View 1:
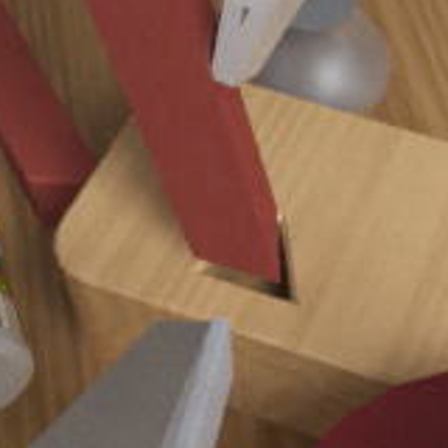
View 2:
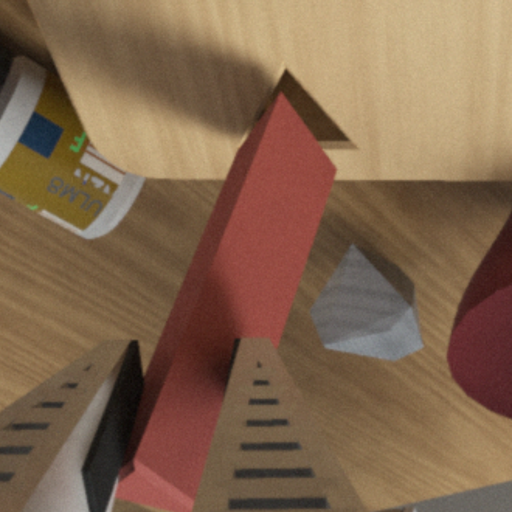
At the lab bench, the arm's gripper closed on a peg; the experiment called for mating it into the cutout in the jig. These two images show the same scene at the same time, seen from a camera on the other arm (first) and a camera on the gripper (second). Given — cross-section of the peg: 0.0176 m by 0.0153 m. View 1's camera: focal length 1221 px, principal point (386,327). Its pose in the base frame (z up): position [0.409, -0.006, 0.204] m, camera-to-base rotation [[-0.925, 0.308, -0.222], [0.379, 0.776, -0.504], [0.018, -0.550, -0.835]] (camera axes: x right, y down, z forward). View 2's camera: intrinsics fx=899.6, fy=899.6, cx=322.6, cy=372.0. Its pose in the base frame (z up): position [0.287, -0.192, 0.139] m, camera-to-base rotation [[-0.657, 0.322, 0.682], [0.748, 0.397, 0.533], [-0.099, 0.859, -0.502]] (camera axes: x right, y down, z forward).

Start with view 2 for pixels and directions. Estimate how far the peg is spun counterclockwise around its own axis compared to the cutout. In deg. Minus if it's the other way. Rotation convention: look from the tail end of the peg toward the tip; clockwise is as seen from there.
-5
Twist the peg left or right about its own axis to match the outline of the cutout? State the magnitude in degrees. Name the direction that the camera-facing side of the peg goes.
5 degrees left
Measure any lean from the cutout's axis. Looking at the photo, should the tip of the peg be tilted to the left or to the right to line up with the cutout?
To the left.
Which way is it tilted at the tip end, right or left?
right
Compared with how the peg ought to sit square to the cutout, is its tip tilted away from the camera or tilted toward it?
Toward it
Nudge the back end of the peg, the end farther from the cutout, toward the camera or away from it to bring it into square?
Toward the camera
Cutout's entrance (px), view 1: (257,261)
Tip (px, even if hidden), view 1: (251,252)
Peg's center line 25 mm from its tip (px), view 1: (215,153)
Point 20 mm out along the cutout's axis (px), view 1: (248,188)
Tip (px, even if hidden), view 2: (286,134)
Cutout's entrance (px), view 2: (293,122)
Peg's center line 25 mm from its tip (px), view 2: (240,254)
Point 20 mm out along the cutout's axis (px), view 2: (278,215)
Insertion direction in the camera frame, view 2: [0.10, -0.86, 0.50]
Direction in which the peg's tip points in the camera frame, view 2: [0.26, -0.85, 0.46]
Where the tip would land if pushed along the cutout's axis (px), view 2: (288,123)
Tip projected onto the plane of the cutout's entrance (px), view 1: (252,260)
